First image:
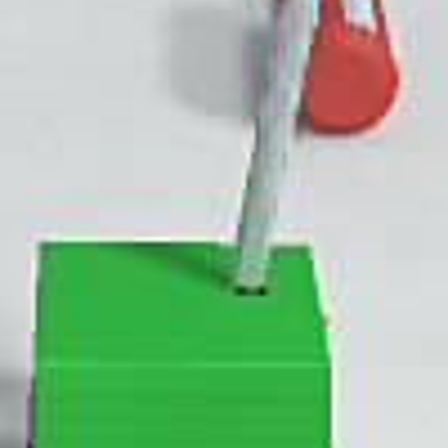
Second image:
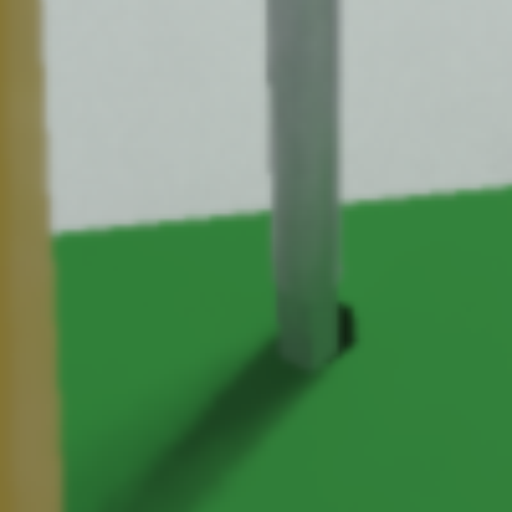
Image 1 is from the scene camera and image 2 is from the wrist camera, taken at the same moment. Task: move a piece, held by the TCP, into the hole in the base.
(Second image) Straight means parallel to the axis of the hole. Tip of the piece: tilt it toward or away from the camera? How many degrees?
Away, 10°
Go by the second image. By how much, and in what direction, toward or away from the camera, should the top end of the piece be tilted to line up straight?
10° toward the camera
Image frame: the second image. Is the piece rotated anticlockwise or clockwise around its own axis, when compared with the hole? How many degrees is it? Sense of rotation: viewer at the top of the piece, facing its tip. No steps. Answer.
1° clockwise
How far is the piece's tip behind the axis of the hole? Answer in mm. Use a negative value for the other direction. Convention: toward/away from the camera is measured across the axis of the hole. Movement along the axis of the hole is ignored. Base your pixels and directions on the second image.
-1.0
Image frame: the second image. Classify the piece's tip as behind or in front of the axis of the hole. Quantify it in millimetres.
1.0 mm in front
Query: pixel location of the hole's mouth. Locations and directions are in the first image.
(251, 290)
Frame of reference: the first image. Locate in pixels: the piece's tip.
(244, 283)
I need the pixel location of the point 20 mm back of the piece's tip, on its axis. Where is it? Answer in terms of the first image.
(273, 135)
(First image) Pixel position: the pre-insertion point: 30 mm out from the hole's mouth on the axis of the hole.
(255, 61)
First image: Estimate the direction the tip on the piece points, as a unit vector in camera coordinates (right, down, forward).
[-0.16, 0.95, 0.25]
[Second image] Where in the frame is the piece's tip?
(308, 341)
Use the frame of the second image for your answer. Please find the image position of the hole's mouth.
(324, 328)
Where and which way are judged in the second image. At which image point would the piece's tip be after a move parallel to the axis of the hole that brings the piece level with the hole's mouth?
(308, 343)
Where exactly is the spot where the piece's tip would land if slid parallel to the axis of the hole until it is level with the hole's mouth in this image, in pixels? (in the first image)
(244, 287)
